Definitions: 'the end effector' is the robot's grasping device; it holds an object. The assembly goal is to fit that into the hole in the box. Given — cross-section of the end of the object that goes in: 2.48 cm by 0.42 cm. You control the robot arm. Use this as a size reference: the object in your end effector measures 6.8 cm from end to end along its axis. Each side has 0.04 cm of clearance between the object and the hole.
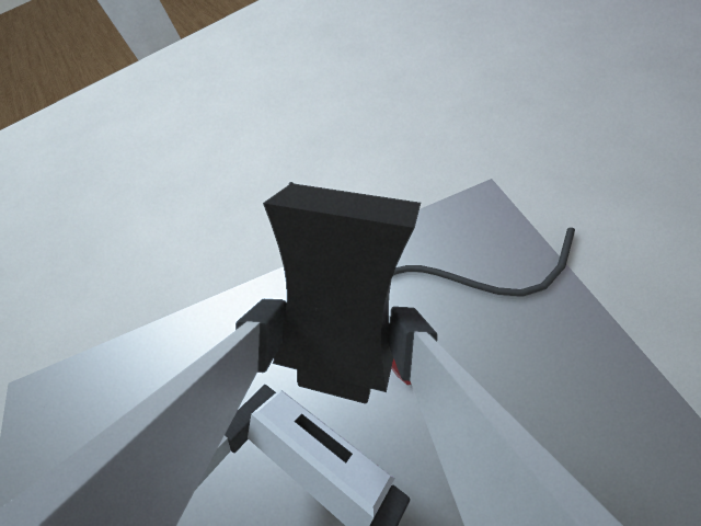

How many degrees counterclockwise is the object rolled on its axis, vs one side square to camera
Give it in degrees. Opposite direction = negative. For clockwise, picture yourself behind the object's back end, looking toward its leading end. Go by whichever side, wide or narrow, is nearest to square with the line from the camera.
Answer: -14

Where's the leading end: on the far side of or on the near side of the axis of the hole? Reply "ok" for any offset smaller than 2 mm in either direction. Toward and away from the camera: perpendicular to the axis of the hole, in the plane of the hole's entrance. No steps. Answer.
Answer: Near side

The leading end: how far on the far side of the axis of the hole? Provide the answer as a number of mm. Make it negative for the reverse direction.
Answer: -2.8

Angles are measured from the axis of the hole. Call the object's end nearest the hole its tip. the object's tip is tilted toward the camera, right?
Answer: no

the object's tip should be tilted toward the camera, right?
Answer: yes

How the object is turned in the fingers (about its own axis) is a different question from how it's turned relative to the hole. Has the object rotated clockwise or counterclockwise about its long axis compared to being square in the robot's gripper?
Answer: Clockwise

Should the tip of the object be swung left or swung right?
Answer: It should be swung left.

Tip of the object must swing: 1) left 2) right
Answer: 1

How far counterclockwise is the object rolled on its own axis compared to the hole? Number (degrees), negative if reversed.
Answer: 18

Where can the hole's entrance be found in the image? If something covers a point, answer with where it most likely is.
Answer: x=322, y=437

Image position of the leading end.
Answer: x=333, y=390

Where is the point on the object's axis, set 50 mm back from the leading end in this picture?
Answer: x=341, y=264

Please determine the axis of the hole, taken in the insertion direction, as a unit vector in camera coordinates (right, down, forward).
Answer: [-0.24, 0.84, 0.48]

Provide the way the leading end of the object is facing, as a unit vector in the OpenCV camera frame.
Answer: [-0.07, 0.87, 0.50]

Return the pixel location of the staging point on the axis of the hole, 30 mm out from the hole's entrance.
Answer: x=340, y=384

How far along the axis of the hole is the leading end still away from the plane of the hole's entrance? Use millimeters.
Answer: 29.3 mm

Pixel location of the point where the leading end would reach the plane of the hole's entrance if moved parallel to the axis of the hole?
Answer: x=317, y=442
